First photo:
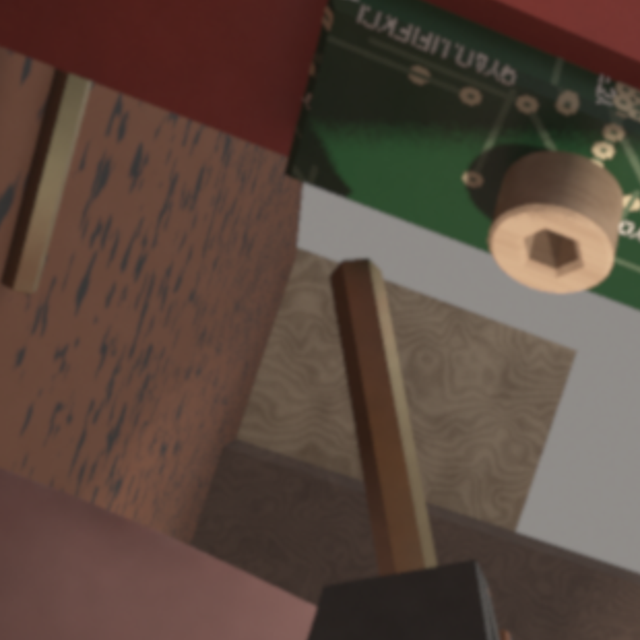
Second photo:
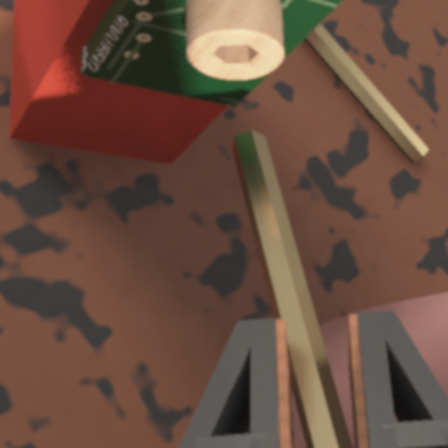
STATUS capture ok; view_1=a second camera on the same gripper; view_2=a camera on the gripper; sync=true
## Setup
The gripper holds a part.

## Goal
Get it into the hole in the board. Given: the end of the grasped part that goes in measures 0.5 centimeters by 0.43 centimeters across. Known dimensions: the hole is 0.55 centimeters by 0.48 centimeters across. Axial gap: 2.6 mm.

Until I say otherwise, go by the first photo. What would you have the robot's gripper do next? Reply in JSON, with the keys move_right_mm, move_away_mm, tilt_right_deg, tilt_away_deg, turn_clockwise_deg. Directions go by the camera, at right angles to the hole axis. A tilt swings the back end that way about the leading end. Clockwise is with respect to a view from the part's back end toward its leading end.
{"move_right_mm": 16.9, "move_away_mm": -7.1, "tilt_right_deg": -23, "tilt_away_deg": -2, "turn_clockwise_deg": 13}

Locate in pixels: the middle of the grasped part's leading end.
(354, 270)

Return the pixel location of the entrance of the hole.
(549, 253)

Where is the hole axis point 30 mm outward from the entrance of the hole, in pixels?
(486, 535)

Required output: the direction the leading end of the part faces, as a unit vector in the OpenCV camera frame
[-0.20, -0.91, 0.37]

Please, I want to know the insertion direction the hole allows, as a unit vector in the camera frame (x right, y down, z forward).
[0.18, -0.86, 0.48]

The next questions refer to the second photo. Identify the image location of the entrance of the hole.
(236, 57)

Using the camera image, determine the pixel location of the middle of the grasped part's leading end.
(248, 141)

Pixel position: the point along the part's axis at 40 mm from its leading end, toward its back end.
(312, 382)

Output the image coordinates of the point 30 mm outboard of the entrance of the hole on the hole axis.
(245, 296)

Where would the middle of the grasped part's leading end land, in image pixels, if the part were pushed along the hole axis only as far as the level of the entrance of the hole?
(247, 124)

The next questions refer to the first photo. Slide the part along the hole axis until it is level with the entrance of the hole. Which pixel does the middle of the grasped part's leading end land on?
(361, 249)
